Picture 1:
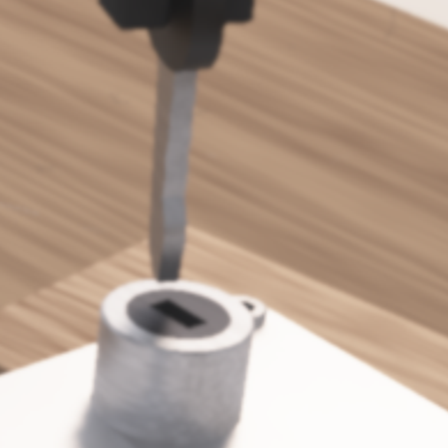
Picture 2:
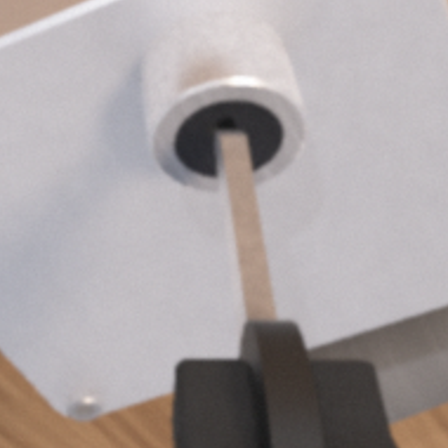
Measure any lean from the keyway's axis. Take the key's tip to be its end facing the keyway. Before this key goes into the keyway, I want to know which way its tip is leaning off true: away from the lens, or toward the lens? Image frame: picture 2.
Away from the lens
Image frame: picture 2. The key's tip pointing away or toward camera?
away
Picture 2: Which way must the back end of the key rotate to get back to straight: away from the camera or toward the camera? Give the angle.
Away from the camera, 3°
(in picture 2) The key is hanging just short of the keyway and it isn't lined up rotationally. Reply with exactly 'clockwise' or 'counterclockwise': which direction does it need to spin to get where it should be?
counterclockwise
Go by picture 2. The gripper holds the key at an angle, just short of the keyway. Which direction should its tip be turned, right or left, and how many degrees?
Left, 3 degrees
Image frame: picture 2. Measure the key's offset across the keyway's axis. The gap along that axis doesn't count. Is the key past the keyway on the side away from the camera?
No
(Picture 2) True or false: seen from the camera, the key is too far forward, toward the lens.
True
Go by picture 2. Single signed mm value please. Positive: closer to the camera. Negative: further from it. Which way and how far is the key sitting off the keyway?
3.4
